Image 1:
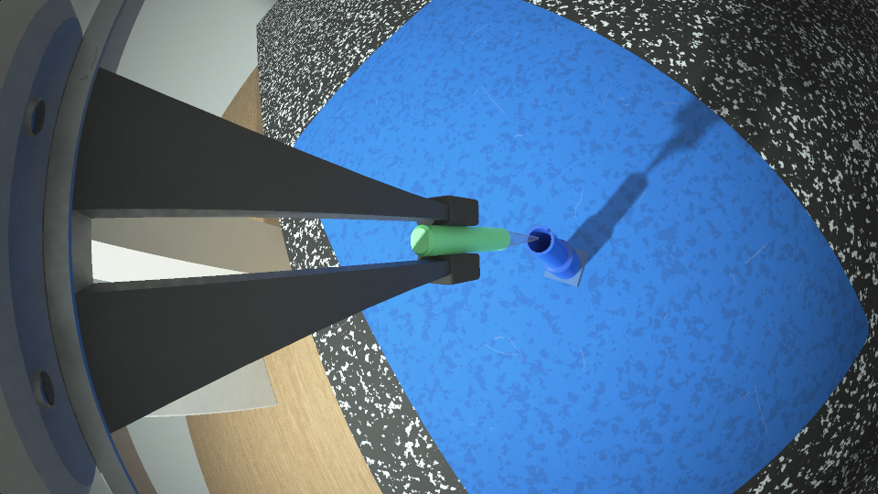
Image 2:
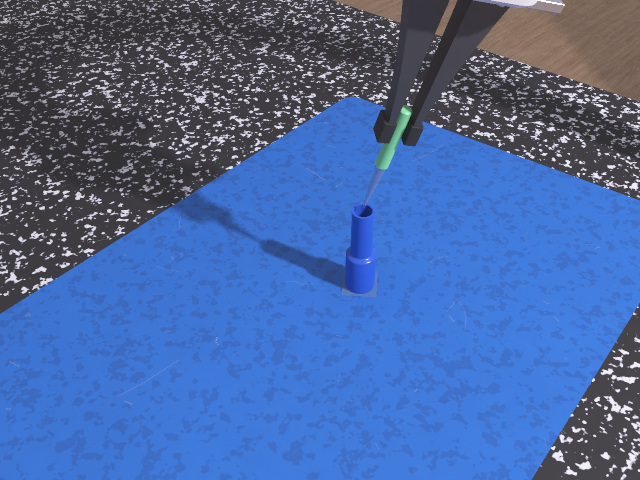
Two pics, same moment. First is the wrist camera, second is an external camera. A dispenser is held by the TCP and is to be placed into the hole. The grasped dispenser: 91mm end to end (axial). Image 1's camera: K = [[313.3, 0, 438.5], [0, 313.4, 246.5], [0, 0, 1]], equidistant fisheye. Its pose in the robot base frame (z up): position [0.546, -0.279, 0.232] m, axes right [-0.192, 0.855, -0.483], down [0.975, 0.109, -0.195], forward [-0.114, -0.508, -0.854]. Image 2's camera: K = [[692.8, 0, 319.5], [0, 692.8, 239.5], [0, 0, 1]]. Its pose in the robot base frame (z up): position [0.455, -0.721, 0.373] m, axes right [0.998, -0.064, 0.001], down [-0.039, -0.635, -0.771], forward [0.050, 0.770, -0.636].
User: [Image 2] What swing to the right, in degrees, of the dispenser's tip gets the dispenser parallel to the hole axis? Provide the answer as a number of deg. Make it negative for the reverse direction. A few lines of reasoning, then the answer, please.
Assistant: Tip at (363, 206)
50 mm back along its center line: (385, 156)
If it were straight, that would be at (366, 151)
The difference has a component of 19.1 px to the right
At about 1.47 px/mm, that's 19.1 / 1.47 = 13.0 mm
Its rear end leans asin(13.0 / 50) = 15° that way, so its tip points to the left
Answer: 15
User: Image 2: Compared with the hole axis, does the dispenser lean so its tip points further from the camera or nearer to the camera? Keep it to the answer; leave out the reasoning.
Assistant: Further
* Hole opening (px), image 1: (539, 240)
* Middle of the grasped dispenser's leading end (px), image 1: (537, 238)
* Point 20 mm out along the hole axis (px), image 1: (528, 230)
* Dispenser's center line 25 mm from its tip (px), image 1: (517, 238)
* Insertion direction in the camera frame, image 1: [0.55, 0.22, 0.81]
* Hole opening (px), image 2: (363, 210)
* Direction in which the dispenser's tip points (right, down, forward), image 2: [-0.25, 0.65, 0.72]
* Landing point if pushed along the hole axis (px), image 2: (363, 210)
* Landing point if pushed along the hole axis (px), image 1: (539, 240)
